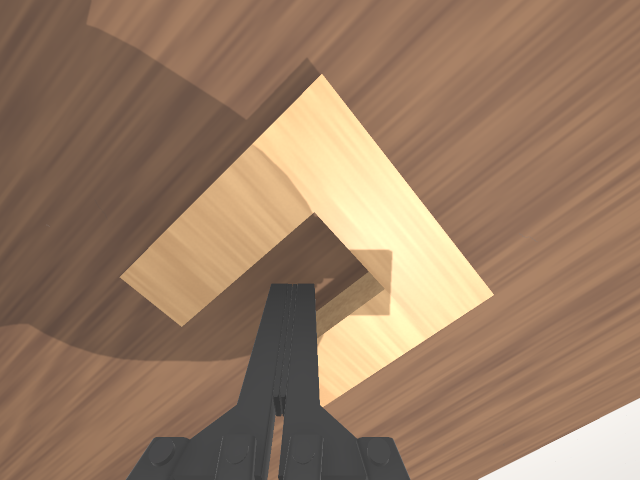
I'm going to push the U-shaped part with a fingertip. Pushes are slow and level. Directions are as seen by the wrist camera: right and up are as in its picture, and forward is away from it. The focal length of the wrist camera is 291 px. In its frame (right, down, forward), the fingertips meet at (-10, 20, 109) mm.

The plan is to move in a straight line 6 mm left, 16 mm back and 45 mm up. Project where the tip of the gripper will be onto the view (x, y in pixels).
(270, 162)

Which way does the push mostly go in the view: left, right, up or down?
up

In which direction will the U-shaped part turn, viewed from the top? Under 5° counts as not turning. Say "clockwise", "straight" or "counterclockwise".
clockwise
